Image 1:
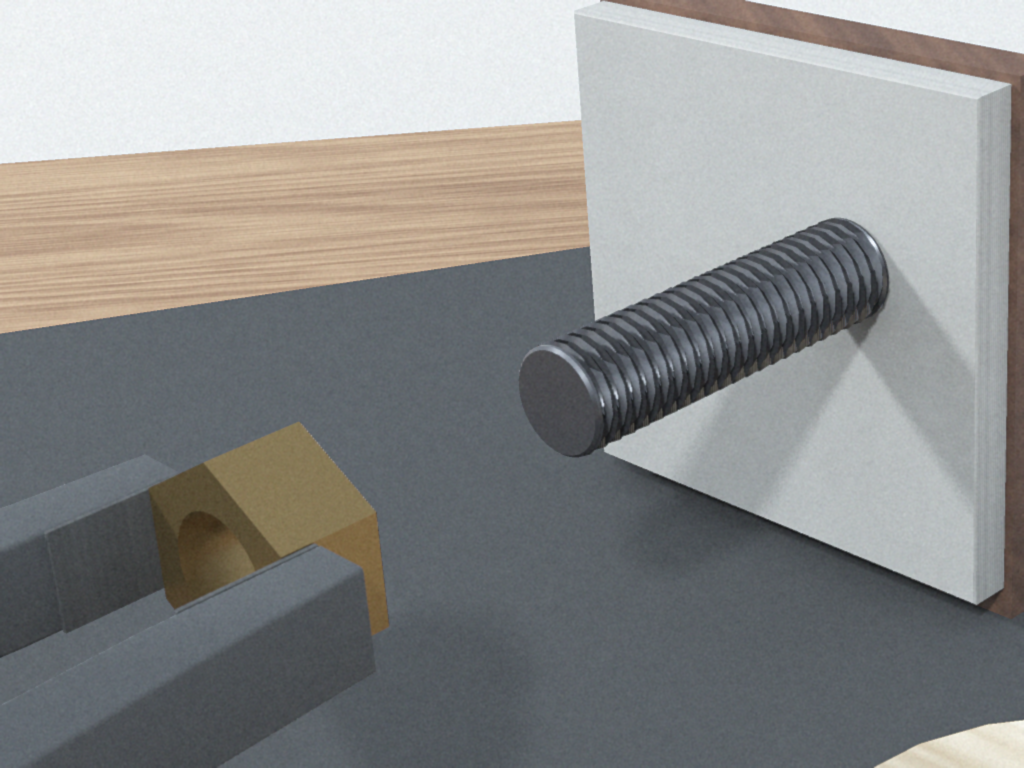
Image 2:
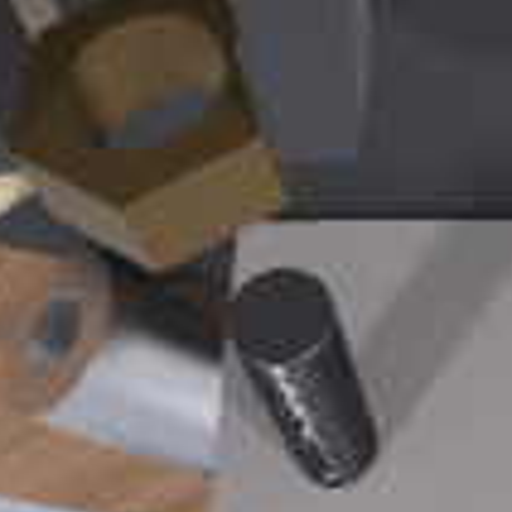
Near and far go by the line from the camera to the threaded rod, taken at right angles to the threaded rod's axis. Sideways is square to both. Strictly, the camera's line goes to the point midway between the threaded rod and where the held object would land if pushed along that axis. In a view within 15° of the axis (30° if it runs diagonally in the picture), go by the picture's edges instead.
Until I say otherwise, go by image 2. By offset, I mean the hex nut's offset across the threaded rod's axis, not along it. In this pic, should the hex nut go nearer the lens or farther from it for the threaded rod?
Nearer
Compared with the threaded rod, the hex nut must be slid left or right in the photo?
Right
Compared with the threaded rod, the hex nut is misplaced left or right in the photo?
Left
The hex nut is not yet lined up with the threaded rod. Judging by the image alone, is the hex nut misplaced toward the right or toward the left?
Toward the left
